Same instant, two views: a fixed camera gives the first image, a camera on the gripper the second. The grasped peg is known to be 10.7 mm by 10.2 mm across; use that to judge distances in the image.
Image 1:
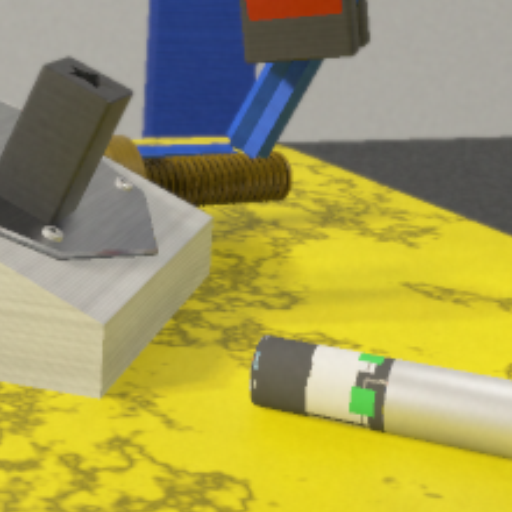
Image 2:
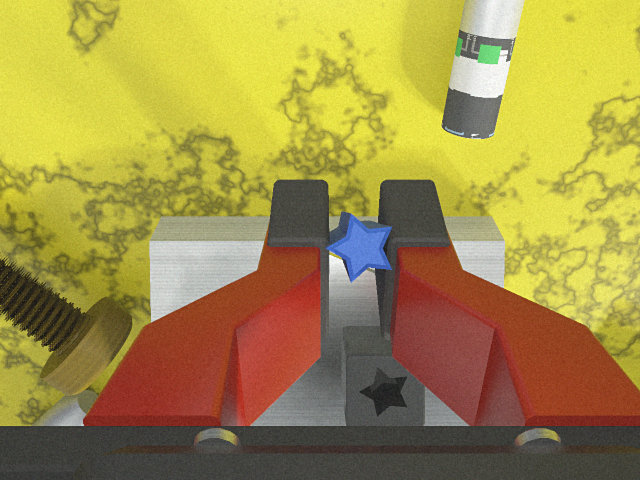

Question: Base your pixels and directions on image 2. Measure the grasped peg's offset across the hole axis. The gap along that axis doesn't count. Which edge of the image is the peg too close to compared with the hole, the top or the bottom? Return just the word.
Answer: top

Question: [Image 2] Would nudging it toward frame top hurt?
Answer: Yes

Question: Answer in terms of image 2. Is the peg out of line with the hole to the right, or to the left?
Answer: left

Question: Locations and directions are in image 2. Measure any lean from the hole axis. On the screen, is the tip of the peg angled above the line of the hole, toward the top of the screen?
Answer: No
